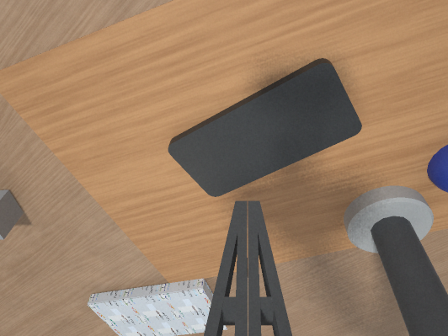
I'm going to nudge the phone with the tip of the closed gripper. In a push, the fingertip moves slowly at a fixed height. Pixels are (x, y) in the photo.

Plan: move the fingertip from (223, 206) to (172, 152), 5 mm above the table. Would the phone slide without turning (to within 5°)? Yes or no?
No
